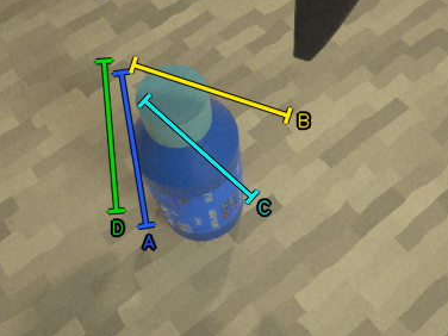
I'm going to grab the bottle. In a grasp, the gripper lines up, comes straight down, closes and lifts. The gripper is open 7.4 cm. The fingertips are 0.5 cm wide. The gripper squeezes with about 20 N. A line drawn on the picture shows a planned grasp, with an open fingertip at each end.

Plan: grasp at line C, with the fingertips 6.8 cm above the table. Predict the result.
It's held firmly, and lifts cleanly.
